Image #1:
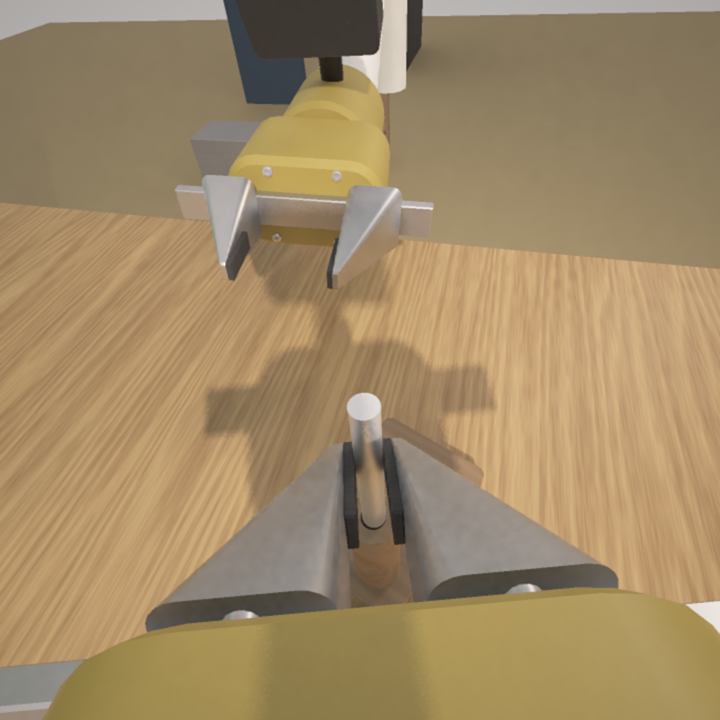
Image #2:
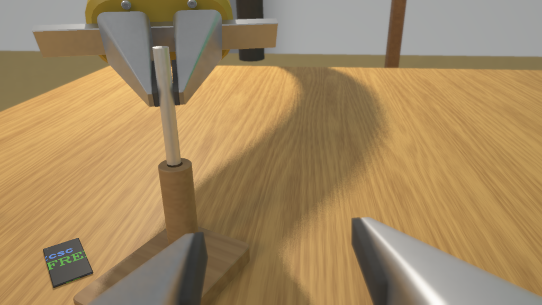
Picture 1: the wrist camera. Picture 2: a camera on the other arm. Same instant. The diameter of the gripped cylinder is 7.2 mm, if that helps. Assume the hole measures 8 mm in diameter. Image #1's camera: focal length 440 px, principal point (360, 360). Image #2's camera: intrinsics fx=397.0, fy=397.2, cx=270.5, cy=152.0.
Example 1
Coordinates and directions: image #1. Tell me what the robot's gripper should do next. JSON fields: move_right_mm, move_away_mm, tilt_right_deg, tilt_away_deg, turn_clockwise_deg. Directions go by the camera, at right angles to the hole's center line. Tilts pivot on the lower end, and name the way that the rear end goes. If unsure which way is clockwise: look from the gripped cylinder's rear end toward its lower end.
{"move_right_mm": -0.3, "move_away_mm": 0.1, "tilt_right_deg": 0, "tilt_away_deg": 0, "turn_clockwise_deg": 0}
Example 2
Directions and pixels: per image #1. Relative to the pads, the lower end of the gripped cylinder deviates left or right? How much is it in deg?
0°
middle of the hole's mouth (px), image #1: (373, 517)
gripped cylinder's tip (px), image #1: (374, 516)
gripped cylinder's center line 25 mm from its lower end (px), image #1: (370, 478)
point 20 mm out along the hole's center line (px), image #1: (370, 488)
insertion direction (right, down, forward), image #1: [0.06, 0.67, 0.74]
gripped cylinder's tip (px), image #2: (174, 162)
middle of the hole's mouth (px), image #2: (174, 164)
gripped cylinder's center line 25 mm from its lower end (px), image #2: (168, 115)
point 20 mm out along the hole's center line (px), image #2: (170, 127)
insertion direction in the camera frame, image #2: [0.01, 0.92, 0.40]
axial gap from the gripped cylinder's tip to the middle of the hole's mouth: 1.1 mm
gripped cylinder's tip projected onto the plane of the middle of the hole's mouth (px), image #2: (174, 164)
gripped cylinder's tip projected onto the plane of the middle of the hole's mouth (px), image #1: (374, 517)
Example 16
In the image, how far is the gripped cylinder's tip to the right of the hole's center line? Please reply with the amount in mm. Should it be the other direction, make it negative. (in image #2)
-0.3
